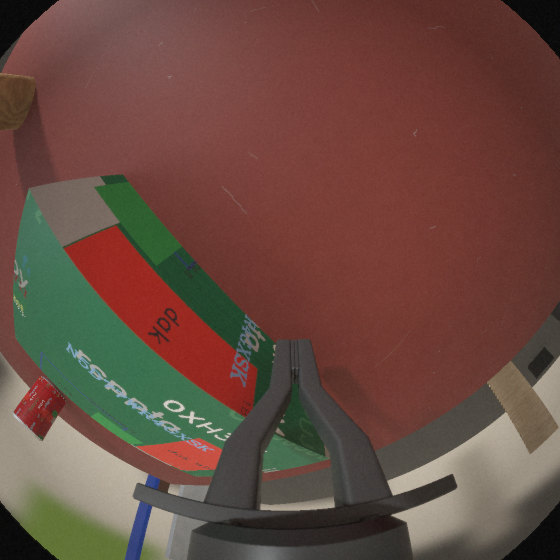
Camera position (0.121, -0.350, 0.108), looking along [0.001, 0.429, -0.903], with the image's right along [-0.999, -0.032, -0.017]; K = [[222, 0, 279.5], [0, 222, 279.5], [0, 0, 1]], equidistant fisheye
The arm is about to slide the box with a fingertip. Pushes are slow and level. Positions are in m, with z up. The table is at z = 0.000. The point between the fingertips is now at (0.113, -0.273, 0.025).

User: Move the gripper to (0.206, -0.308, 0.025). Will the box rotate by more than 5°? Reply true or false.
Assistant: true

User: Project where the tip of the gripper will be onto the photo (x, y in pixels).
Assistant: (115, 277)

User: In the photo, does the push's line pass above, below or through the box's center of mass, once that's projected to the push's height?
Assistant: Above it
